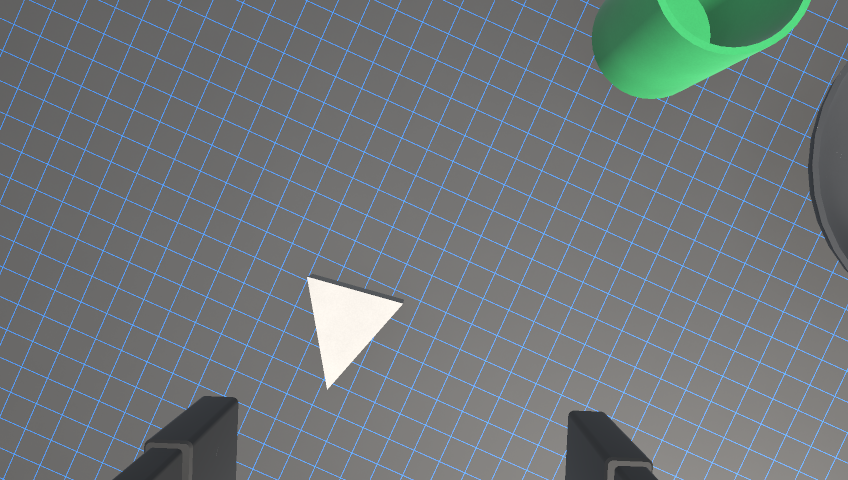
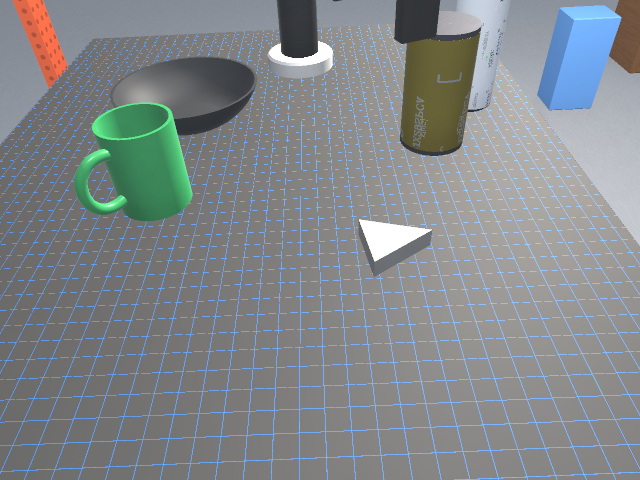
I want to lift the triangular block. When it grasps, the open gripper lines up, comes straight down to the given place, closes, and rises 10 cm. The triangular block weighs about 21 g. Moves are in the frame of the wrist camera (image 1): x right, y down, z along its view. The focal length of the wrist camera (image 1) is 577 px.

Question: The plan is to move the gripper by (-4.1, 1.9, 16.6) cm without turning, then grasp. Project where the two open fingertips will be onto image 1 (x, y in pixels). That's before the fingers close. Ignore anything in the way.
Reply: (260, 370) and (413, 376)

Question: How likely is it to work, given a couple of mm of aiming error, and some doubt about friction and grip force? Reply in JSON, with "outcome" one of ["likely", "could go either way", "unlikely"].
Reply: {"outcome": "could go either way"}

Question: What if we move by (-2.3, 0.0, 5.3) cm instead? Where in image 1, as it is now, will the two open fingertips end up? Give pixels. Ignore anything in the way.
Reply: (220, 389) and (460, 398)

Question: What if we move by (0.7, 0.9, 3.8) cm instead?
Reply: (297, 430) and (556, 440)

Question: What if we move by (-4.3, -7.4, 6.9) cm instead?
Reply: (182, 176) and (404, 185)

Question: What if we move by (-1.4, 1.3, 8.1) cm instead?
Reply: (269, 404) and (480, 412)

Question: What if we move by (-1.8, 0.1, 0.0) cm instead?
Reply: (166, 446) and (494, 459)

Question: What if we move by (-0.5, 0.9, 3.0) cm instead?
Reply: (251, 436) and (523, 447)
